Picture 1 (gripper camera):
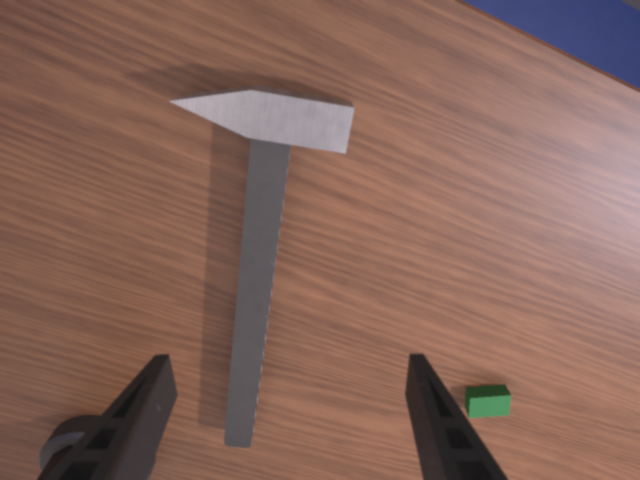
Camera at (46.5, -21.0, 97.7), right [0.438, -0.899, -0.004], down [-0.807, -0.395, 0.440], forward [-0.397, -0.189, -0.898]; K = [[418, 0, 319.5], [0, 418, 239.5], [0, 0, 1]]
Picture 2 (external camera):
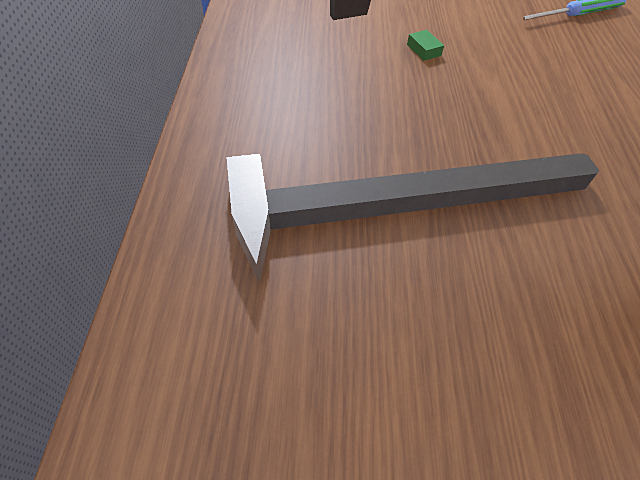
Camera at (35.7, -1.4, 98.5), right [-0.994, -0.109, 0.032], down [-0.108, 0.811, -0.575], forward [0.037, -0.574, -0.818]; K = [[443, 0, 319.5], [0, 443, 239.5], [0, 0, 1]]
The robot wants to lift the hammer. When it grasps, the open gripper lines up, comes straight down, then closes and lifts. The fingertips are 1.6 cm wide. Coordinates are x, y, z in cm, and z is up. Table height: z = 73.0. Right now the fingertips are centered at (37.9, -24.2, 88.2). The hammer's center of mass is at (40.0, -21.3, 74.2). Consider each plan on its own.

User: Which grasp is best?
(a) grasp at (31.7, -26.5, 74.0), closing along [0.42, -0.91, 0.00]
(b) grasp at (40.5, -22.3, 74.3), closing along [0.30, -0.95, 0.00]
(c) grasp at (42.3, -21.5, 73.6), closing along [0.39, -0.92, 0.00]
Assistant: (b)

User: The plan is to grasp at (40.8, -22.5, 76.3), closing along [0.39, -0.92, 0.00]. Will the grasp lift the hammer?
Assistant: No.

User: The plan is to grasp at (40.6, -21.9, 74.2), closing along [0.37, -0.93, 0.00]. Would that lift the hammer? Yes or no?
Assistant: Yes

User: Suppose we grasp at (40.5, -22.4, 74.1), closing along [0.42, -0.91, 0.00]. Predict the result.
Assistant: It's held firmly, and lifts cleanly.

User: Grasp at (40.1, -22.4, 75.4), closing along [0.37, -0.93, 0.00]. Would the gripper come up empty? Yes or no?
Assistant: Yes

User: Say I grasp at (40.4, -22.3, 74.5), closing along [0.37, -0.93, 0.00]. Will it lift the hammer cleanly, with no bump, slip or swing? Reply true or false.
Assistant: true
